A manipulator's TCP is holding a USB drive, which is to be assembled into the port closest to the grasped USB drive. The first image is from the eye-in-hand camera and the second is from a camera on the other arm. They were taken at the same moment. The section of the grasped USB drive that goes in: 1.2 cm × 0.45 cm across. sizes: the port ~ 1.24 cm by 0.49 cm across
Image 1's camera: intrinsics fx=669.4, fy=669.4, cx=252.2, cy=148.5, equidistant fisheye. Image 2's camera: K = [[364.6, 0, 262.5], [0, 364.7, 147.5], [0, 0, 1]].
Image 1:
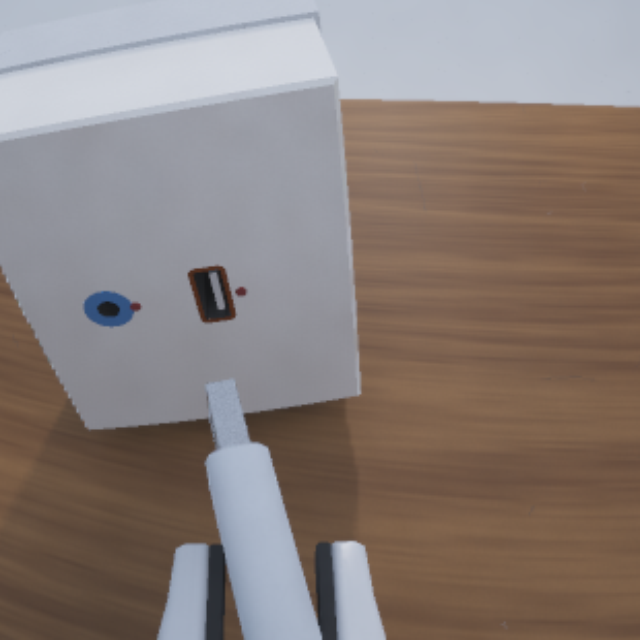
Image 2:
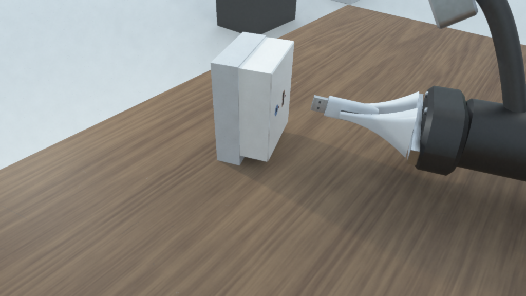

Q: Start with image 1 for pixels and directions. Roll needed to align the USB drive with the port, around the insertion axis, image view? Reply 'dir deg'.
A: ccw 7.1
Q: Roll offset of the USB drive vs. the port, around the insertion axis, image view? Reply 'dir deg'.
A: cw 7.1
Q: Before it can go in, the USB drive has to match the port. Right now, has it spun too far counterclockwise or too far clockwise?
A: clockwise
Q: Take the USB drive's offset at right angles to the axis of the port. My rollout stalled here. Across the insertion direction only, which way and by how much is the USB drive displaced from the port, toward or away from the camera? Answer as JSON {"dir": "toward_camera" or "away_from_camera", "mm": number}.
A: {"dir": "toward_camera", "mm": 0.9}
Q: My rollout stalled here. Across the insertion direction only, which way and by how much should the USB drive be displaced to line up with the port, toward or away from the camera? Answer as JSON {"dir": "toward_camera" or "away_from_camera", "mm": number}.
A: {"dir": "away_from_camera", "mm": 0.9}
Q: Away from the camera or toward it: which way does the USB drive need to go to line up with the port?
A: away
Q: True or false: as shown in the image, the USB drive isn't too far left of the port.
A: True
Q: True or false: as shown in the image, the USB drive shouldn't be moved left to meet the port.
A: False
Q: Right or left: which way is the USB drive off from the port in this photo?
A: It's off to the right.
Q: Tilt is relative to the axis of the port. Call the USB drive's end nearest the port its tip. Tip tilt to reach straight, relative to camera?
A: 6.0° away from the camera.
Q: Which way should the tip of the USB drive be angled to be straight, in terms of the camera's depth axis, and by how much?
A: Away from the camera, 6.0°
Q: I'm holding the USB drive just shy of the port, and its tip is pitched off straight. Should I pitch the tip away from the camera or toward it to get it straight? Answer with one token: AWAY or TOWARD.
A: AWAY
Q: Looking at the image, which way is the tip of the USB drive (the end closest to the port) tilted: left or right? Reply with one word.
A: left
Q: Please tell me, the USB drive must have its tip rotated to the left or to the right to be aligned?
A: To the right.
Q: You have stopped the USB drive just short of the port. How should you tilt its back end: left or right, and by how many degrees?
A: Left, 8.7°
